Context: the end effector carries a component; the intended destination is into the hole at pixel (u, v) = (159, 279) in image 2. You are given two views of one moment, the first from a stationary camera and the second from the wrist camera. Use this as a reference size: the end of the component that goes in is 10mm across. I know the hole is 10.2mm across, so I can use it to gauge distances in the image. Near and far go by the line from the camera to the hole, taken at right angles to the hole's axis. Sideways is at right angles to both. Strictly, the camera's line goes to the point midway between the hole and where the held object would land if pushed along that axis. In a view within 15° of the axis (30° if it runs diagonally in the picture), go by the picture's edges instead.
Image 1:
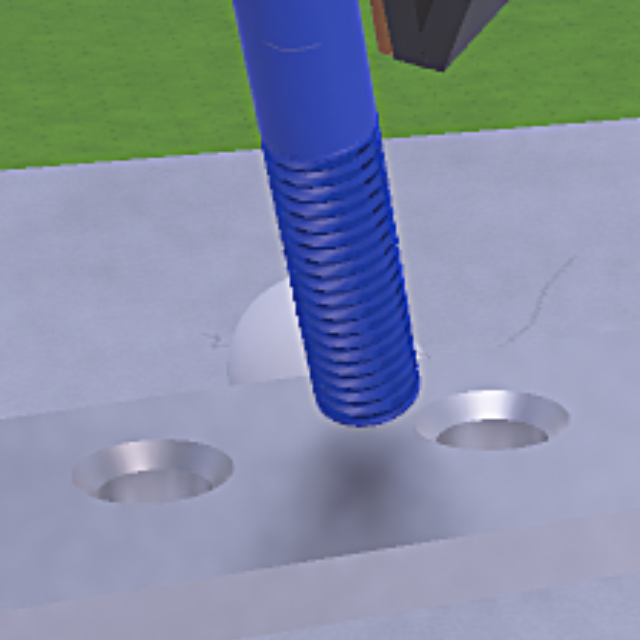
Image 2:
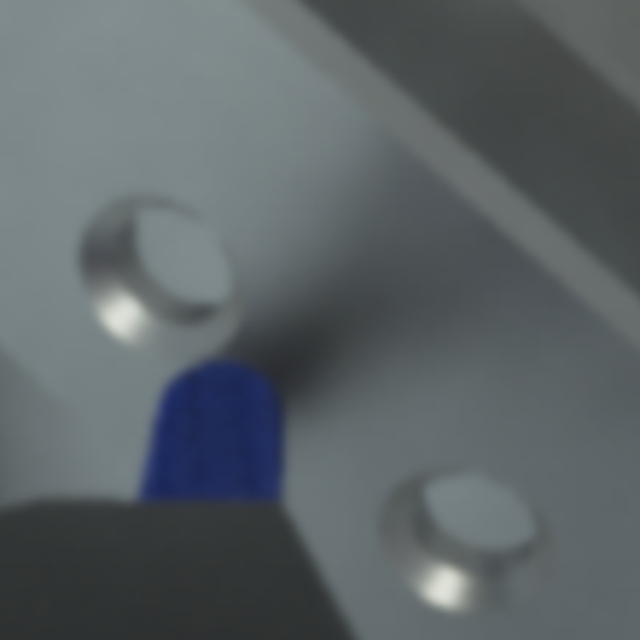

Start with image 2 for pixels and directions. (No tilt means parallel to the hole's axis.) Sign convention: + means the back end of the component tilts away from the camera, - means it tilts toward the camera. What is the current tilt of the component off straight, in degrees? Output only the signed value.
-19
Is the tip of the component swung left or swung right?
It's swung left.
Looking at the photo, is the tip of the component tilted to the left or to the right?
To the left.
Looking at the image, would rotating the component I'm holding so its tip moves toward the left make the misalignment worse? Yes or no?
Yes
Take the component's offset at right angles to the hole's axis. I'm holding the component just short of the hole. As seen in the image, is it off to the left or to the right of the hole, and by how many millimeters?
To the right, 10.5 mm
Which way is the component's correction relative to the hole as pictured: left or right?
Left
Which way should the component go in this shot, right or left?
It should go left.
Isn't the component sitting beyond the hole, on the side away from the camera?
Yes
